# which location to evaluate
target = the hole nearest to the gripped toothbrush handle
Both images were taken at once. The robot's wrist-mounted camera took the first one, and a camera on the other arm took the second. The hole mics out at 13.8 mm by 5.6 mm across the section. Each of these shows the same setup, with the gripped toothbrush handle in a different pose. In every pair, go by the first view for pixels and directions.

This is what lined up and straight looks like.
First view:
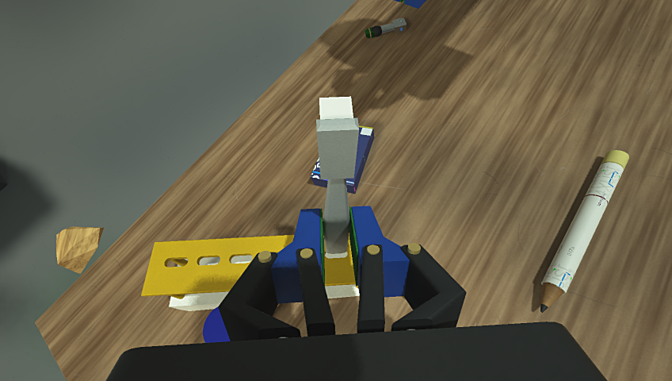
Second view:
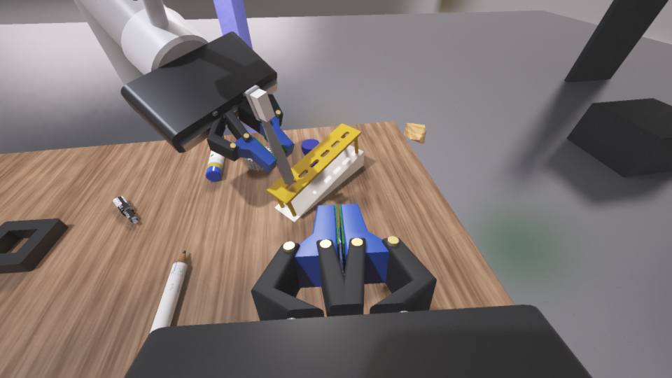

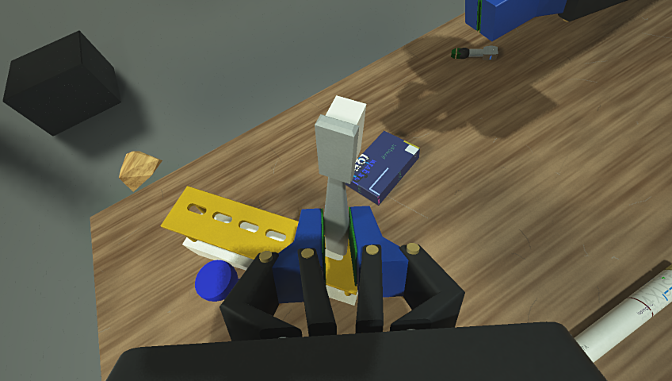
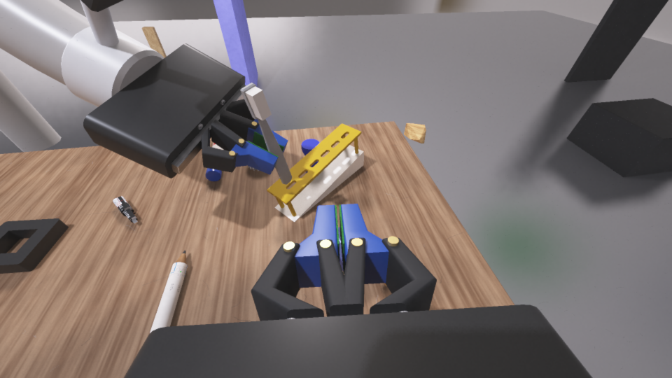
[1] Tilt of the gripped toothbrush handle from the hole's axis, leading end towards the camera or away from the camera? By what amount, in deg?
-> 0°

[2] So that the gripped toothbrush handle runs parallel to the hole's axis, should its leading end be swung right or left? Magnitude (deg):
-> 0°

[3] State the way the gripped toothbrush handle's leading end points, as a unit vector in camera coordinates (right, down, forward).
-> [0.00, 0.48, 0.88]
